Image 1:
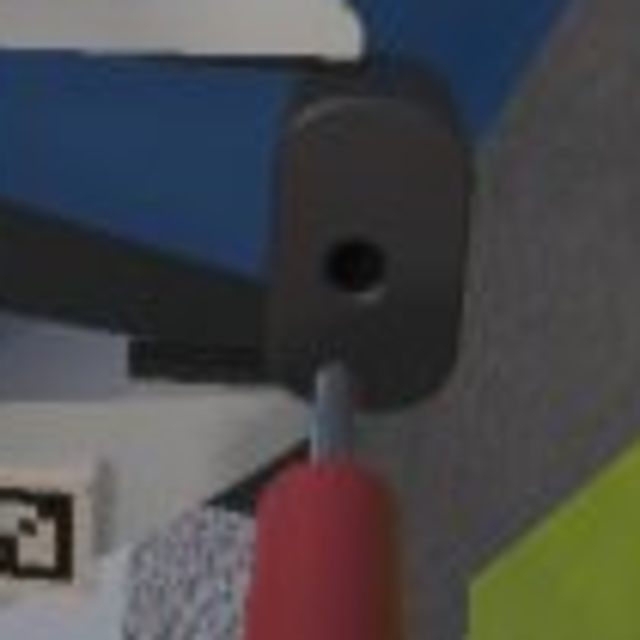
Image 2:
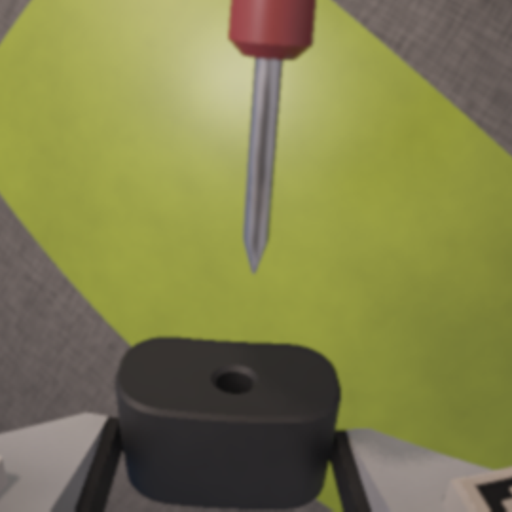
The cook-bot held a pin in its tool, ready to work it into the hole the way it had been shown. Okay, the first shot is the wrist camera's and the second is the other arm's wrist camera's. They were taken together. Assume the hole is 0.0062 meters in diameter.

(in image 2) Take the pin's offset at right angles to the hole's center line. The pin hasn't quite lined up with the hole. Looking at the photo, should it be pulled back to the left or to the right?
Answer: It should be pulled back to the left.
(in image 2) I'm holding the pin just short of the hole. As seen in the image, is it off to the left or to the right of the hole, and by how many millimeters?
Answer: To the right, 2.0 mm
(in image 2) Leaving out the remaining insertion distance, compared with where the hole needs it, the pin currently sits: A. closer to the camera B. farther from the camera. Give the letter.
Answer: A
